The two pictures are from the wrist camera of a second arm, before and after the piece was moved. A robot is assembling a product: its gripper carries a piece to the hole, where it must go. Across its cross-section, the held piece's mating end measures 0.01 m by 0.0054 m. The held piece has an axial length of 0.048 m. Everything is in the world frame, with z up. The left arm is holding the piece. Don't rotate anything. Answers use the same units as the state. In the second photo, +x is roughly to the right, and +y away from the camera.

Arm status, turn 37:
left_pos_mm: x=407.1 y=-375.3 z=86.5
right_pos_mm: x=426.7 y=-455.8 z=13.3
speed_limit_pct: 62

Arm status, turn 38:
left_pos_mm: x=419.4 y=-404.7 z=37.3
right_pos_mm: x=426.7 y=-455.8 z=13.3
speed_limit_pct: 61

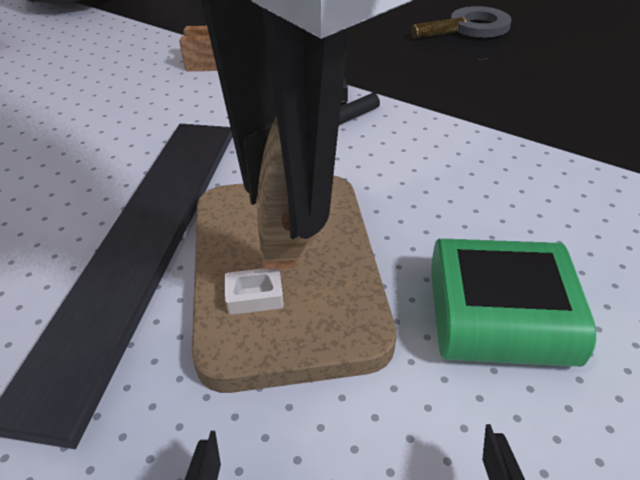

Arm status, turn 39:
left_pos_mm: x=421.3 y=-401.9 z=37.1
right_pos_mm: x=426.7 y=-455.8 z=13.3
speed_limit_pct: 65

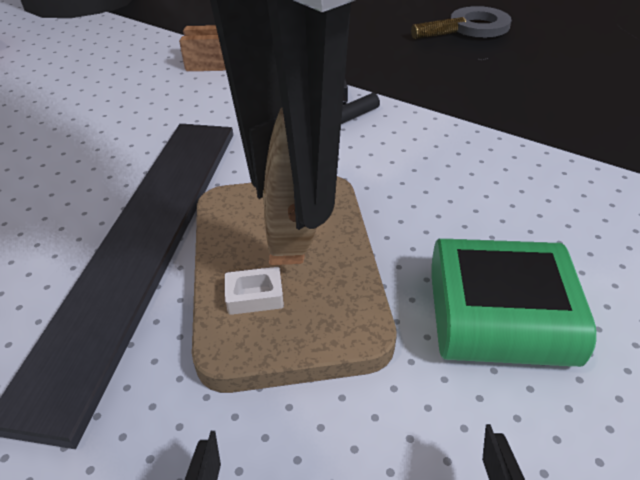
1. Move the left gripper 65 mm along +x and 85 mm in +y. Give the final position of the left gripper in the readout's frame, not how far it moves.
x=486.3 y=-316.9 z=37.1
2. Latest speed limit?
65%
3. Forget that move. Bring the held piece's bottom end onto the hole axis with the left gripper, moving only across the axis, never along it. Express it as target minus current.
x=-9.9 y=-6.4 z=0.0
